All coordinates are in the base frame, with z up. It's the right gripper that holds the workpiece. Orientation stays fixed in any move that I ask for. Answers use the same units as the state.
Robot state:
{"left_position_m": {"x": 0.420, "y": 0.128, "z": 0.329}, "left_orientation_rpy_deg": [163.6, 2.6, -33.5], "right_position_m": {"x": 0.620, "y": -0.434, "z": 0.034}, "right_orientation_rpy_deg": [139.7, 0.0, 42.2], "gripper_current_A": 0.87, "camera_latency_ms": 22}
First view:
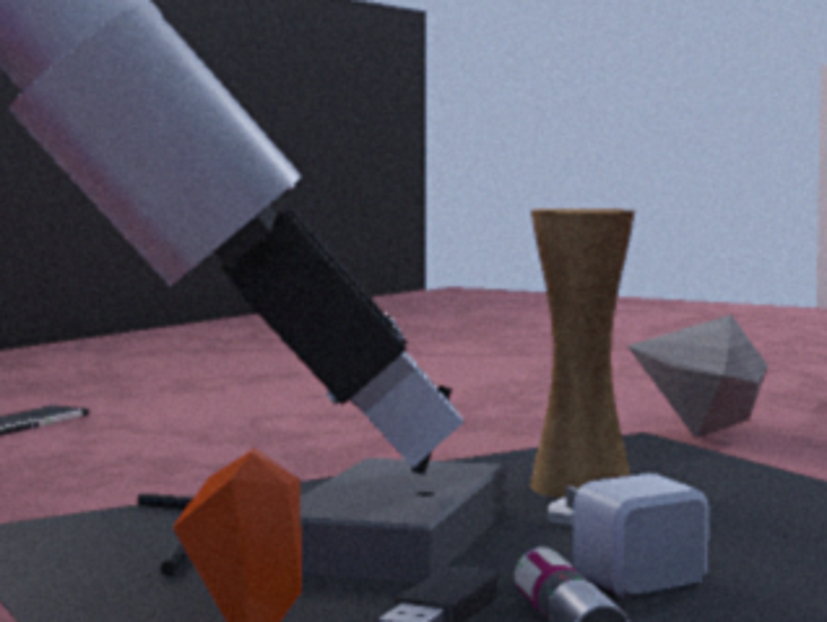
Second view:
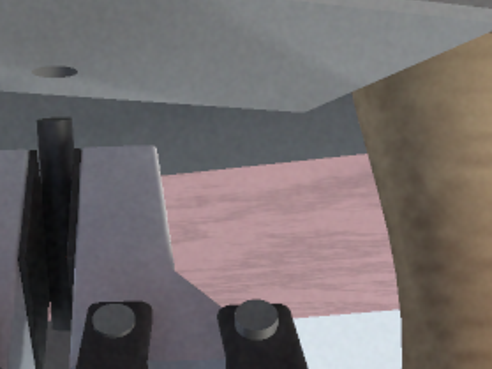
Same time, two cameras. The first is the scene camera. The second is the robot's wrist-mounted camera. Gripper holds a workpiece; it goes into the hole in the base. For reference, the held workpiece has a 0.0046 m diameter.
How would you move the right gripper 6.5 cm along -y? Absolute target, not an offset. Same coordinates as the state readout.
{"x": 0.620, "y": -0.499, "z": 0.034}
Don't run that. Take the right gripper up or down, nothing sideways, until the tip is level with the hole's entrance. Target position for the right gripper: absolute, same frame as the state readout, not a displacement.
{"x": 0.620, "y": -0.434, "z": 0.027}
